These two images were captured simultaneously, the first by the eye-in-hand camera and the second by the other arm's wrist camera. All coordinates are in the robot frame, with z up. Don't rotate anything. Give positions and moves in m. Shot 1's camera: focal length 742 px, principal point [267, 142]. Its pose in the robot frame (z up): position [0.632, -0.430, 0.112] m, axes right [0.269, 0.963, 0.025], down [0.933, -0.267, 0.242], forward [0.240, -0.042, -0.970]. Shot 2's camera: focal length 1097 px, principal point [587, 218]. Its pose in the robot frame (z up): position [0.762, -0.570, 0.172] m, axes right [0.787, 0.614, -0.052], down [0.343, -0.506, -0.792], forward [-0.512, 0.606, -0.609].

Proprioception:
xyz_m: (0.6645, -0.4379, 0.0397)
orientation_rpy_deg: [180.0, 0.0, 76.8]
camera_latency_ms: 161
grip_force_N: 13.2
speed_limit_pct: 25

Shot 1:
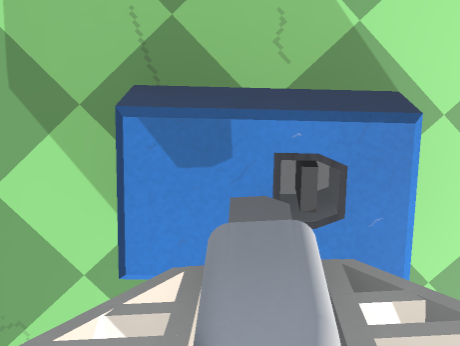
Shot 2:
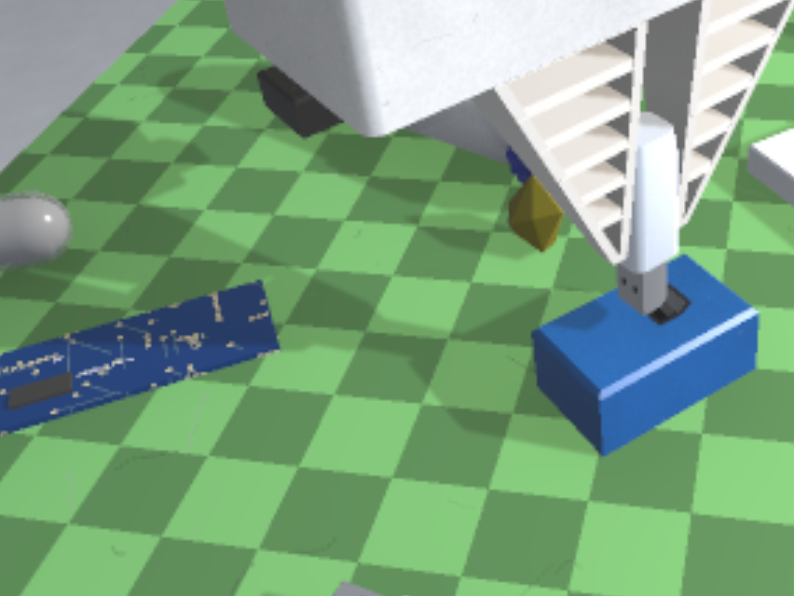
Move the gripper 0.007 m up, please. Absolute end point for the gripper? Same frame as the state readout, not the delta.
(0.6645, -0.4379, 0.0467)
